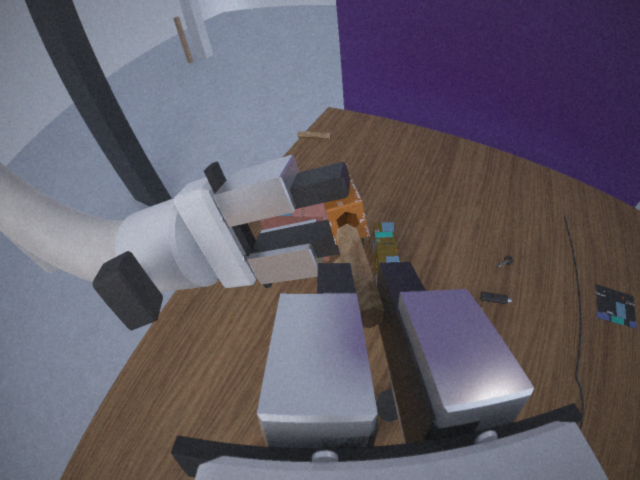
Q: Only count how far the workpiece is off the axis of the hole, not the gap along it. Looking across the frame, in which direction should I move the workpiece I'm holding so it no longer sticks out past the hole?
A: To the right.
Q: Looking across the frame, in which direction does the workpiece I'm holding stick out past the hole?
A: To the left.
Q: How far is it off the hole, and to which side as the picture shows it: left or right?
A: 3 mm to the left
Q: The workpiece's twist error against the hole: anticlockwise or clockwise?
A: The twist error is clockwise.
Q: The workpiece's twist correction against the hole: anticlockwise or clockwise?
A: The twist correction is anticlockwise.
